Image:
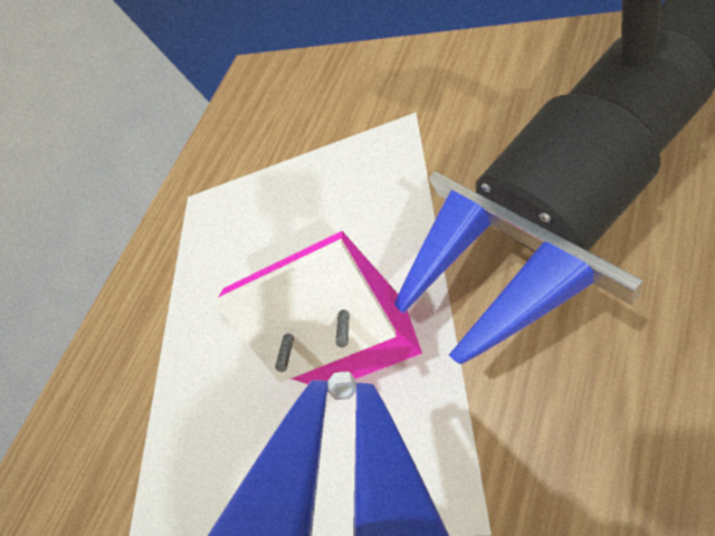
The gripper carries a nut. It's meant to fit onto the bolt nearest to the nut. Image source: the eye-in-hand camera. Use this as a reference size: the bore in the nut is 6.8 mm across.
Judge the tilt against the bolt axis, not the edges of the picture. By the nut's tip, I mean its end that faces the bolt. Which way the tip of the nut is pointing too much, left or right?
It points too much to the left.

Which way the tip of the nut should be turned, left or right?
It should be turned to the right.

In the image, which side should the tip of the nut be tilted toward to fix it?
Right

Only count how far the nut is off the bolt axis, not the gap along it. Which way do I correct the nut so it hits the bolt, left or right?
left

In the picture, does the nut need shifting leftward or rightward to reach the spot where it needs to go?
It needs shifting leftward.

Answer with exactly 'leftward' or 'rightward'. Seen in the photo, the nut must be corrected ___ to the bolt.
leftward

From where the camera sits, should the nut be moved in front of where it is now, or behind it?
behind
